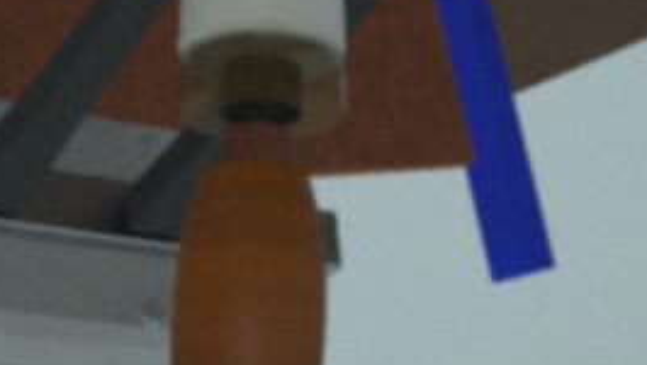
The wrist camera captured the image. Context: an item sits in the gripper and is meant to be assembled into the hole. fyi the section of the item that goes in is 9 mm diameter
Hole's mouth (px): (260, 114)
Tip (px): (258, 134)
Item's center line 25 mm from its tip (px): (248, 325)
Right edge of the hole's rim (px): (302, 115)
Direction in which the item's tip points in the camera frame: [0.04, -0.90, 0.42]
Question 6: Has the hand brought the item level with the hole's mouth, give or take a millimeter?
Yes
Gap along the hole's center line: 0.5 mm
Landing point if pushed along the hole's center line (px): (258, 130)
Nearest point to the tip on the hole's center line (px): (260, 118)
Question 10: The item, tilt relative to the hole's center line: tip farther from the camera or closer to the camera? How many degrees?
Farther, 1 degree
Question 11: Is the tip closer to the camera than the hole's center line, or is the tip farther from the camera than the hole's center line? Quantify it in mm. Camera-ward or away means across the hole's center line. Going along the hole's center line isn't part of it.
Farther, 6.0 mm
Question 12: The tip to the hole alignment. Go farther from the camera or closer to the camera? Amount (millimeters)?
Closer, 6.0 mm
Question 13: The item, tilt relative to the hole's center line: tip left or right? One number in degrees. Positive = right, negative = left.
2
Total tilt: 3 degrees
